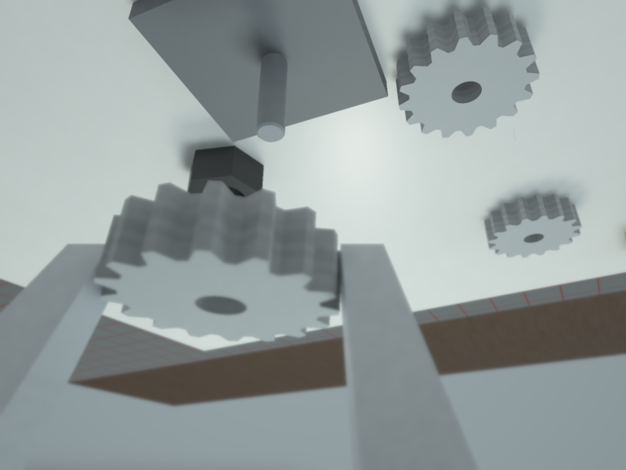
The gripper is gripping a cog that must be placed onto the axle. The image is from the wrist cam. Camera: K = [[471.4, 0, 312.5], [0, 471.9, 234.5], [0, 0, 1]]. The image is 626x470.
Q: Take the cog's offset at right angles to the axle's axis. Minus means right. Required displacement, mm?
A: -6.3 mm
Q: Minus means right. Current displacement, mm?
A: 6.3 mm
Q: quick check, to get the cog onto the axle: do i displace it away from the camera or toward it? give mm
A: away from the camera, 17.1 mm
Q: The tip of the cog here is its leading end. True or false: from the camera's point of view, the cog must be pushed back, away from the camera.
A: True
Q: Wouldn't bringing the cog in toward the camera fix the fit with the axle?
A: No
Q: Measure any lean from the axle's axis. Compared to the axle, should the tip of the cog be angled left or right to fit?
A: Left.
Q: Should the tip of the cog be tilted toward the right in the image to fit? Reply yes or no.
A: no
